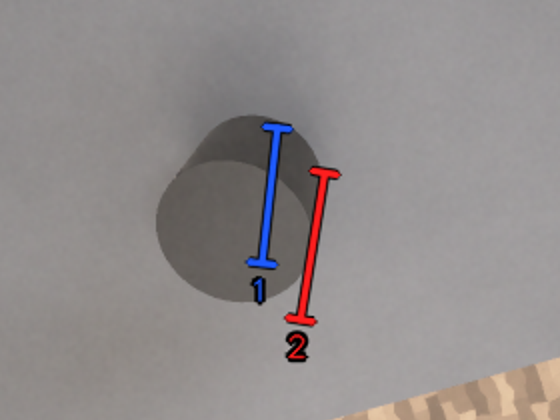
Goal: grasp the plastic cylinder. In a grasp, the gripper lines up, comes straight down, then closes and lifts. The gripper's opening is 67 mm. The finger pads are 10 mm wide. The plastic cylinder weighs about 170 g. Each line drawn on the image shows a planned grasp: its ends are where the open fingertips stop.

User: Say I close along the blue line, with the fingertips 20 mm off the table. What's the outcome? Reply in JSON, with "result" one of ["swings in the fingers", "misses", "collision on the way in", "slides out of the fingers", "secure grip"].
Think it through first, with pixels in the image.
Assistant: Open fingertips: [262, 263] and [277, 127]
Way in: clear.
The fingers overlap it by 42 mm from their tips.
Width at the pads: 61 mm
Once gripped, the pads press on it about 5° from head-on.
Weight: about 170 g
Center of mass: [247, 205], 8 mm horizontally from the middle of where it's gripped
The pads can hold that.
Answer: {"result": "secure grip"}
